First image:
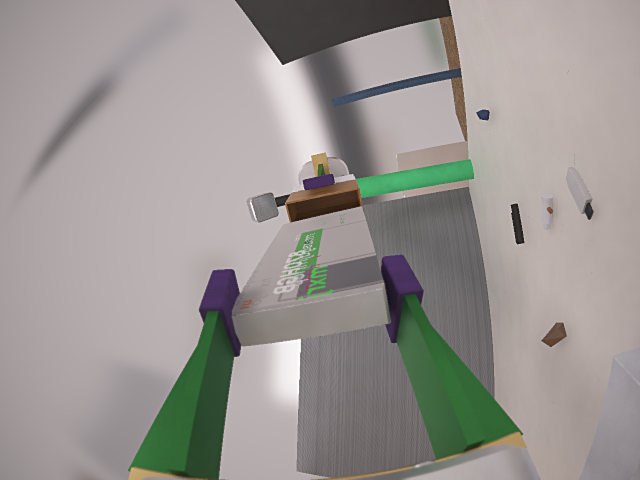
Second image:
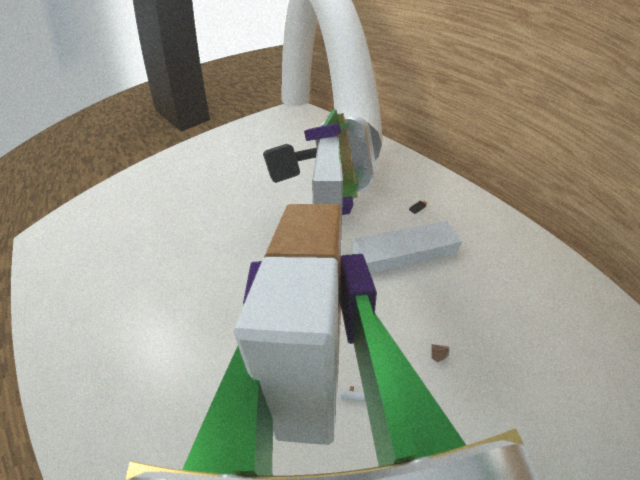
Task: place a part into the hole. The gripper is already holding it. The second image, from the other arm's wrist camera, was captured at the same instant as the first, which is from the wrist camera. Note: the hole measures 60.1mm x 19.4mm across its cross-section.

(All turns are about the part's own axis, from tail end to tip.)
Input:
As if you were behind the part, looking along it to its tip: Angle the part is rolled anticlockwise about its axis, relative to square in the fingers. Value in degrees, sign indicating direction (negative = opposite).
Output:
+11
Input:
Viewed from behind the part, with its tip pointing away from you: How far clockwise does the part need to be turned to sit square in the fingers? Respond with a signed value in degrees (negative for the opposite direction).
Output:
+11
